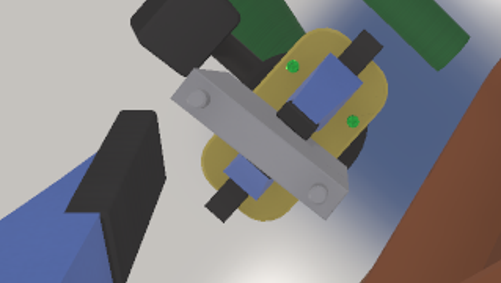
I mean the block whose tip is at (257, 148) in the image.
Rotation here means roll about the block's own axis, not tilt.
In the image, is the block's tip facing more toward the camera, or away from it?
toward
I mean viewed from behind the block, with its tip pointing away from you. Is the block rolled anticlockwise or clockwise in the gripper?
clockwise
